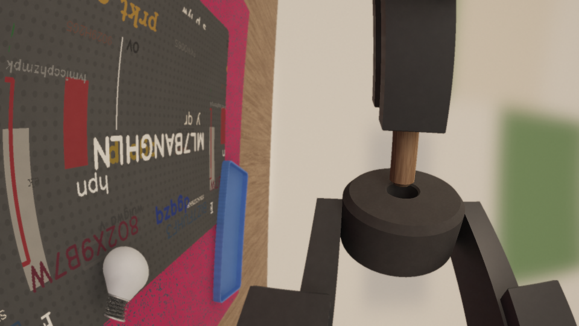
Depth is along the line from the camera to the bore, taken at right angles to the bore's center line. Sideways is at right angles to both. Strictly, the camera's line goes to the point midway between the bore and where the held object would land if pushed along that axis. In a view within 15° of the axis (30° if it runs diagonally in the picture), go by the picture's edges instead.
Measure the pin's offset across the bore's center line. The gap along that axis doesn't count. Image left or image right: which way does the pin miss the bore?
Image left

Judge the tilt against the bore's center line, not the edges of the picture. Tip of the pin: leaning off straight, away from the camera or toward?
Toward

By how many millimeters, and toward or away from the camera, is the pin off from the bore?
3.3 mm away from the camera.

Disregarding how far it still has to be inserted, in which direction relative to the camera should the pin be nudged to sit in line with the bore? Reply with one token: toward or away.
toward
